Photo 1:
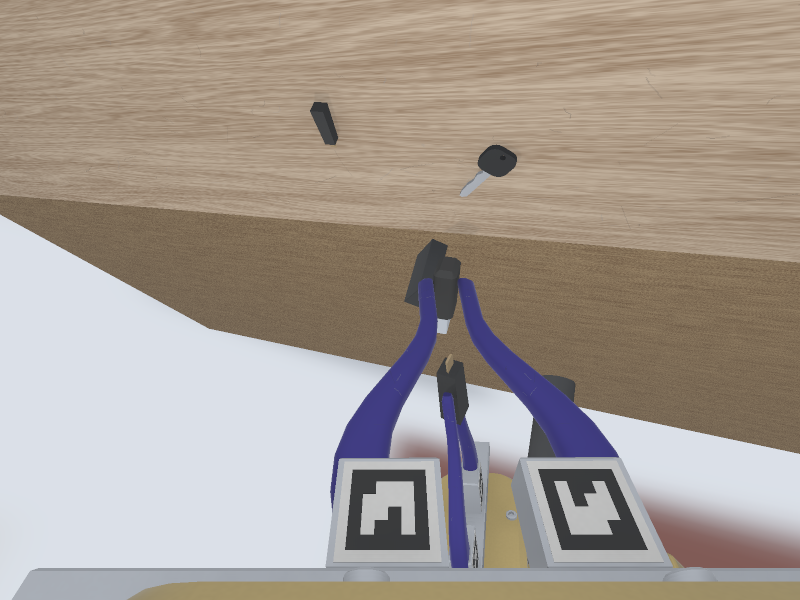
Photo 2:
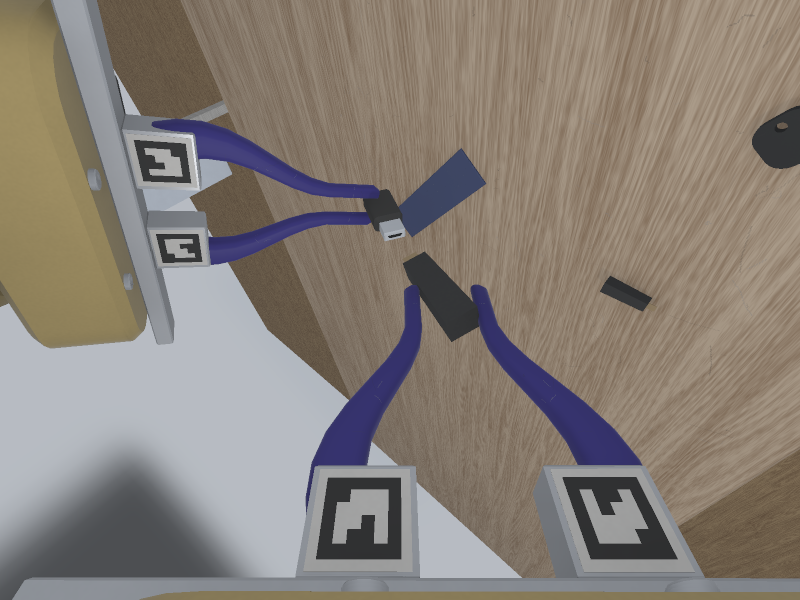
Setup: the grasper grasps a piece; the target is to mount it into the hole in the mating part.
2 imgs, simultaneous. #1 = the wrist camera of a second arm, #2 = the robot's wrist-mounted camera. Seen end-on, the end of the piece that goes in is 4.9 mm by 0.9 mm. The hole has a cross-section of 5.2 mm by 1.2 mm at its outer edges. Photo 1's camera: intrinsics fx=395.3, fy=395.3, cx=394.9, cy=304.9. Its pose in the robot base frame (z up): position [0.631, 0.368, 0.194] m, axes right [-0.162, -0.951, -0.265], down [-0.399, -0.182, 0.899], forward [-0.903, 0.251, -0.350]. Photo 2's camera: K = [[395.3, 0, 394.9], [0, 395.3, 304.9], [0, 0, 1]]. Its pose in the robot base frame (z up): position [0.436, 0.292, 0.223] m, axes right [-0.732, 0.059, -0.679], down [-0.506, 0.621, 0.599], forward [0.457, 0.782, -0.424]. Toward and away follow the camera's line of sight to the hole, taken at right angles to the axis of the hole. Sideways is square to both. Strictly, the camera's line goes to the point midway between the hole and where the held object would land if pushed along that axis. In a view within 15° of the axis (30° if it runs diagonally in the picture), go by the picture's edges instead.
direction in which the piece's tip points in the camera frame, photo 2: [-0.40, -0.61, 0.68]
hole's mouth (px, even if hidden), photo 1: [442, 326]
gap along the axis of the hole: 14 mm
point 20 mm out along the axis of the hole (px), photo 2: [415, 275]
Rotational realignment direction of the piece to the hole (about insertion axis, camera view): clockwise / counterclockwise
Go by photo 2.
clockwise
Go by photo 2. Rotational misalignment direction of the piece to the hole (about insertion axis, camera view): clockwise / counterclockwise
counterclockwise
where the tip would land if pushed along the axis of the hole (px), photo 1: [451, 327]
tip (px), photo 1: [448, 358]
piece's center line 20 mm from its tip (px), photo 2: [439, 293]
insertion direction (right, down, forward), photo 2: [-0.31, -0.73, 0.60]
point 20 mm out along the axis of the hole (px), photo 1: [439, 368]
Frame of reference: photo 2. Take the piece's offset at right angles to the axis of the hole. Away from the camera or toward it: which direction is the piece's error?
Toward the camera.
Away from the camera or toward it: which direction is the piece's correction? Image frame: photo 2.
Away from the camera.
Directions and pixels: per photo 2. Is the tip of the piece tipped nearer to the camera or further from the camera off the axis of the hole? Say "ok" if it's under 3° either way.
further
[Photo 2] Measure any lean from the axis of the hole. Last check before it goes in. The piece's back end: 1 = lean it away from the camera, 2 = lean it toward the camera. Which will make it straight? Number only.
1
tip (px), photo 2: [409, 256]
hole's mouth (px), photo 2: [395, 235]
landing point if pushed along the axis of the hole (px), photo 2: [395, 229]
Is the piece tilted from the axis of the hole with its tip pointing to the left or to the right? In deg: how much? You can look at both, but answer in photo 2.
left, 8°
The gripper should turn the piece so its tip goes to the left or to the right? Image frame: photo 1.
So the tip goes to the right.
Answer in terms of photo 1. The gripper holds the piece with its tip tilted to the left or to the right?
The tip is tilted to the left.
